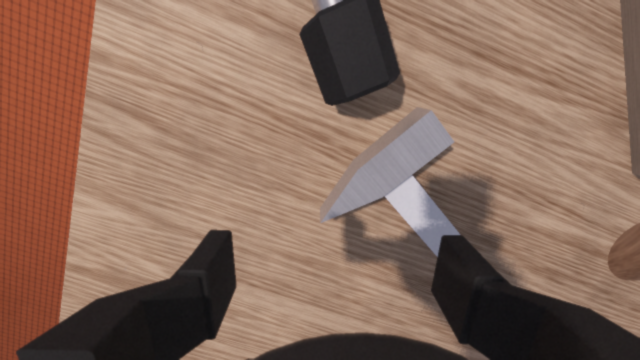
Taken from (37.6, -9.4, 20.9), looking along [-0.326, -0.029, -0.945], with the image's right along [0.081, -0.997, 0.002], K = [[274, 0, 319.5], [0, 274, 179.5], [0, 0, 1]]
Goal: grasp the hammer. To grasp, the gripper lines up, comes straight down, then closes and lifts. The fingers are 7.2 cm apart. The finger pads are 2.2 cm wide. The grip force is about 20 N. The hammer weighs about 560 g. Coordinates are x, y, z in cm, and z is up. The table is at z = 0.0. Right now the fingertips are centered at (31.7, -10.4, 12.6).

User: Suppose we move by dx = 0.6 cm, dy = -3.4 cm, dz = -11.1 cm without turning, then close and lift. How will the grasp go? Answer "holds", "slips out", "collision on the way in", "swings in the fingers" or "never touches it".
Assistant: collision on the way in

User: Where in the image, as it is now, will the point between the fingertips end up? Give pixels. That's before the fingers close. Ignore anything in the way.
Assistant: (373, 166)

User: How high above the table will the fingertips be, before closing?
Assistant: 1.5 cm
